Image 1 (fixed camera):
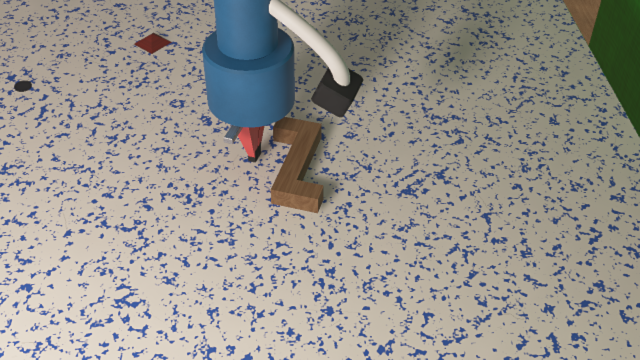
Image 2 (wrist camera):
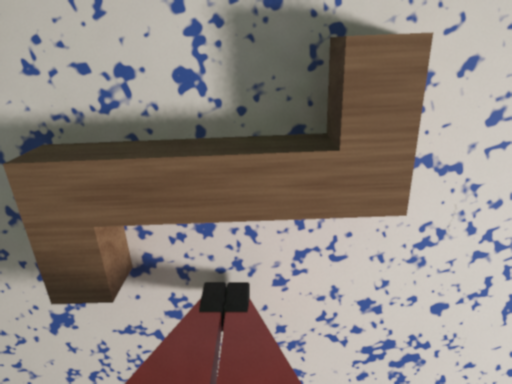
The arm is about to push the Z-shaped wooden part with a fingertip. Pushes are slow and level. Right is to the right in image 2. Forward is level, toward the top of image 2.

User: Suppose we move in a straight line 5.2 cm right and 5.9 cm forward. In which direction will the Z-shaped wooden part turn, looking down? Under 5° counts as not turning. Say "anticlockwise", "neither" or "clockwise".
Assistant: anticlockwise

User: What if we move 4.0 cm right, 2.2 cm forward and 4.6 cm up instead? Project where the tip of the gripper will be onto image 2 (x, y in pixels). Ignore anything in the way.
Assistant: (406, 356)
